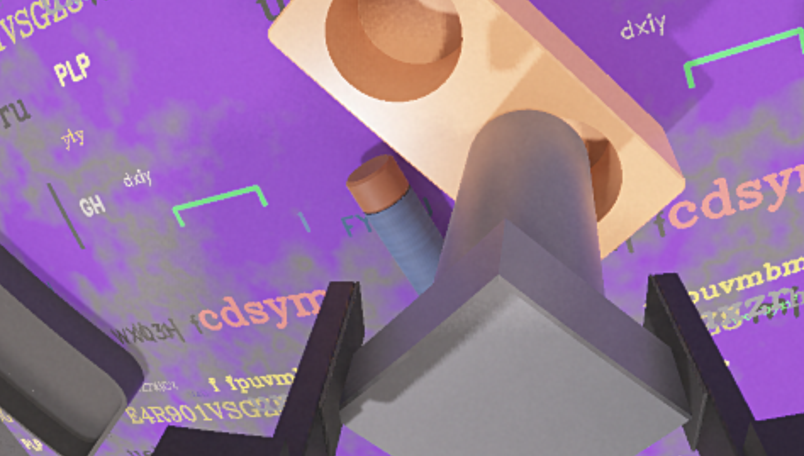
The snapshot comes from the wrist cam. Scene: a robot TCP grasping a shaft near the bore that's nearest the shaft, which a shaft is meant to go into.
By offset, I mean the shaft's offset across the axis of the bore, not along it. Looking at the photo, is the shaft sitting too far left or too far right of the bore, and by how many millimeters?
Too far left, 7 mm
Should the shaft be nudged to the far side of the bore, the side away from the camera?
Yes
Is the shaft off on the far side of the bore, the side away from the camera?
No
